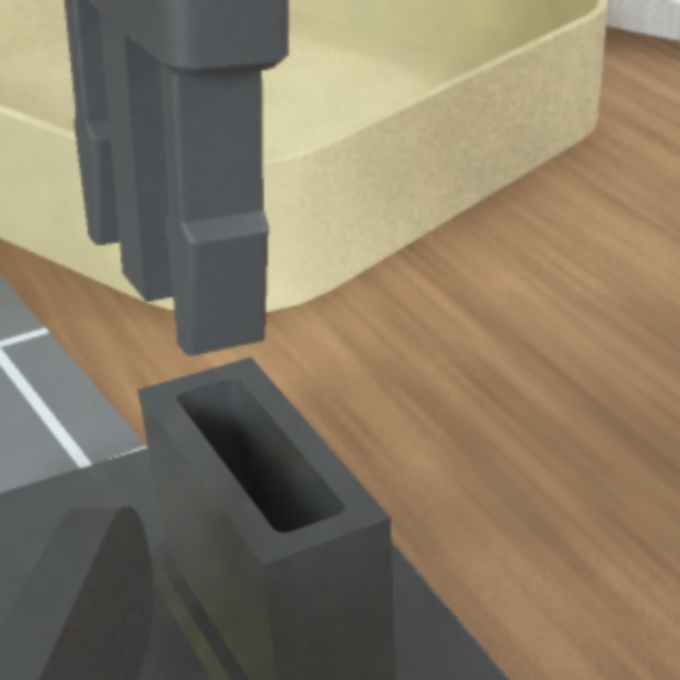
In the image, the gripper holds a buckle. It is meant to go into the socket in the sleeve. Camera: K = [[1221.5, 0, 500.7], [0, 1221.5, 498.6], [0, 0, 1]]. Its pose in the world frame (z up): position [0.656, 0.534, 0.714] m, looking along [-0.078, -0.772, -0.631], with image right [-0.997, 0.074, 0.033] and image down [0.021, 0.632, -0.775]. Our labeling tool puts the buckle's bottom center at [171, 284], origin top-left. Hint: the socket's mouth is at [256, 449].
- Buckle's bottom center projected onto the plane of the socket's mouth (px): [203, 491]
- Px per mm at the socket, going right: 8.4
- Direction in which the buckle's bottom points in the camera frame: [-0.11, 0.80, 0.59]
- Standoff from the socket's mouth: 27.0 mm

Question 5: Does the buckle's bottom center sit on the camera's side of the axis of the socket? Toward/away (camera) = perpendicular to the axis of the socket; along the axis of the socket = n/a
Yes

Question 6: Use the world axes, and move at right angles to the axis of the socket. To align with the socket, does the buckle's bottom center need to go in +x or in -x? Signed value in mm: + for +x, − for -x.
-5.3
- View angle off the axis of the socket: 53.5 degrees

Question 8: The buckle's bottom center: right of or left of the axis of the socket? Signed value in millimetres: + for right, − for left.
-6.6
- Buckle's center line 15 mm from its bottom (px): [163, 140]

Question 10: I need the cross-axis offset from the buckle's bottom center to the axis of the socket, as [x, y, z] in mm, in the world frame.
[-5.3, -7.9, 0.0]

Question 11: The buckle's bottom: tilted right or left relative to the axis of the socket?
Left

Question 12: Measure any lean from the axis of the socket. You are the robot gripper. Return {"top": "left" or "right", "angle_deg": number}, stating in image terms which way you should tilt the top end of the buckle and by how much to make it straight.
{"top": "left", "angle_deg": 4.6}

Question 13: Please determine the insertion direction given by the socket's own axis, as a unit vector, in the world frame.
[0.00, 0.00, -1.00]

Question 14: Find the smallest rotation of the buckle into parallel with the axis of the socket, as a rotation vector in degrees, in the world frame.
[-2, 4, 0]
